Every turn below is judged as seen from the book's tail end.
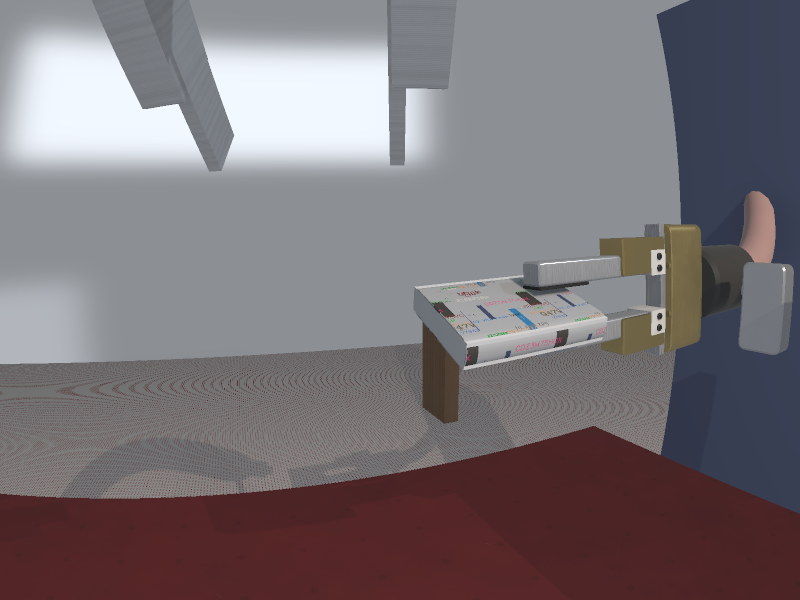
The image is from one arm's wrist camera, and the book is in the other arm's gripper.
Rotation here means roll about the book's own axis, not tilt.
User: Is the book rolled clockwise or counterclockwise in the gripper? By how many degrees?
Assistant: Counterclockwise, 19.4 degrees
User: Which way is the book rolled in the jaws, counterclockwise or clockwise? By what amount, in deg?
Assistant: Counterclockwise, 19.4 degrees
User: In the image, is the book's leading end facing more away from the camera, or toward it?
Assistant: Toward
